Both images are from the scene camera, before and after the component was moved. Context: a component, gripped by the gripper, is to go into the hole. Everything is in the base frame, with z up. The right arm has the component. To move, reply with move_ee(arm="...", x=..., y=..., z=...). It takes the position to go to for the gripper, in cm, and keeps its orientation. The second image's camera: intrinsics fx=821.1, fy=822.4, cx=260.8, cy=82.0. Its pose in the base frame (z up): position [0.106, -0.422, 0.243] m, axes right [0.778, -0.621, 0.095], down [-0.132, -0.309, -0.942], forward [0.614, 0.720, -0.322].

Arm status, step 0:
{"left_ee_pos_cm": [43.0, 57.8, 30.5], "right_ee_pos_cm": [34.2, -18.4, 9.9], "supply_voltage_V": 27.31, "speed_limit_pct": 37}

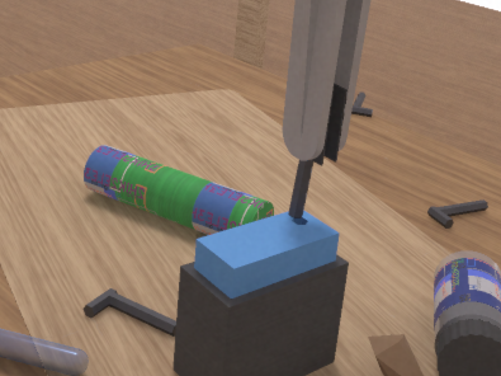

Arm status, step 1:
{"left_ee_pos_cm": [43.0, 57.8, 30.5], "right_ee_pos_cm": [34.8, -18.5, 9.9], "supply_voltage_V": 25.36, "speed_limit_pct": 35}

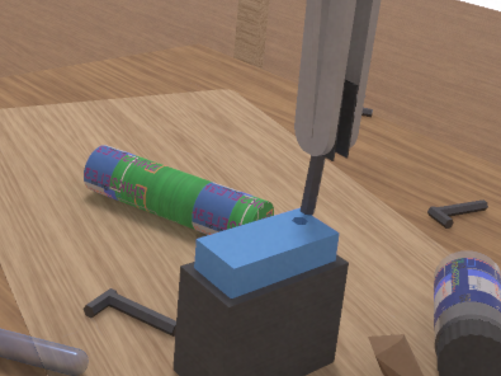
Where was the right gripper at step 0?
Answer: [34.2, -18.4, 9.9]
